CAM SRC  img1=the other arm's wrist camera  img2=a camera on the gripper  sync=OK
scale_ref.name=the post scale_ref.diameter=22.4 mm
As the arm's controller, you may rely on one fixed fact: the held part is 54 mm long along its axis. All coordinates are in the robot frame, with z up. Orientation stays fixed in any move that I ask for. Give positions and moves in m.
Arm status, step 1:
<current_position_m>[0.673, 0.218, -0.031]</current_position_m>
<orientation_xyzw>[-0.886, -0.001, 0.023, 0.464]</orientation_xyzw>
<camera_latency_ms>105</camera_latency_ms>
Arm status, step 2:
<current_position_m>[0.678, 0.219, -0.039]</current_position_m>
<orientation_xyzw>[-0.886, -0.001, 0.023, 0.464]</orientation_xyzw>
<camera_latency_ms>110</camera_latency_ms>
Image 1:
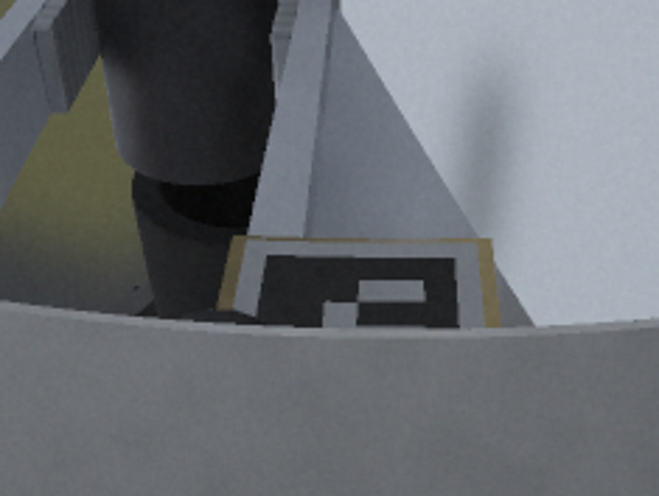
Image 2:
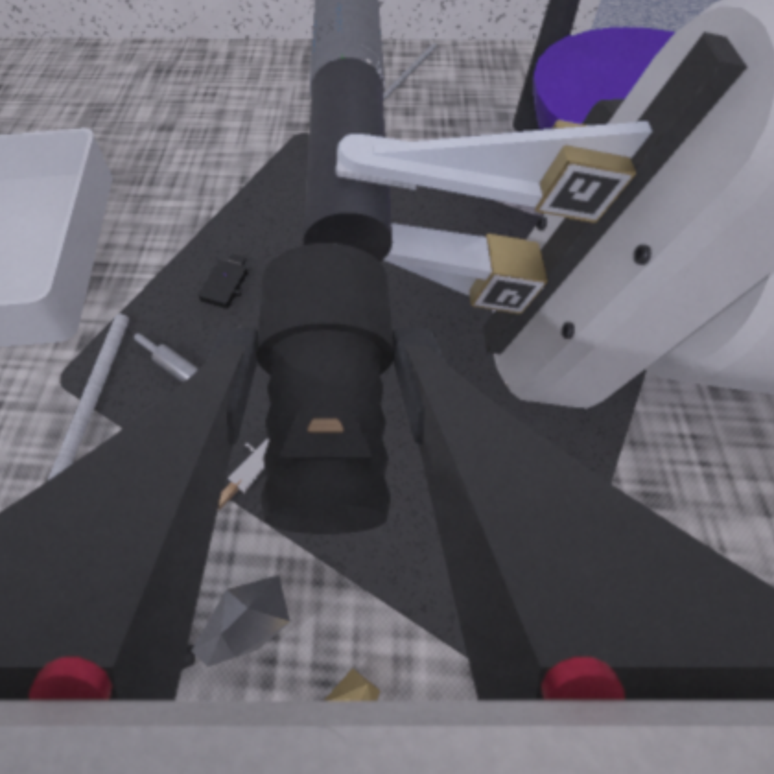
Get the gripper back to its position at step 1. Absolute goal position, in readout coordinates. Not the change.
[0.673, 0.218, -0.031]
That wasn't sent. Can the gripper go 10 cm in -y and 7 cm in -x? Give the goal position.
[0.608, 0.119, -0.039]
